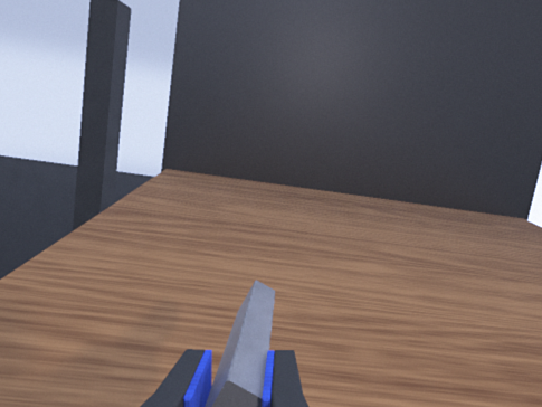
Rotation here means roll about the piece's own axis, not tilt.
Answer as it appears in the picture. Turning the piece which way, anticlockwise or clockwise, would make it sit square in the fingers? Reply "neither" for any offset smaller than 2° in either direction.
Anticlockwise
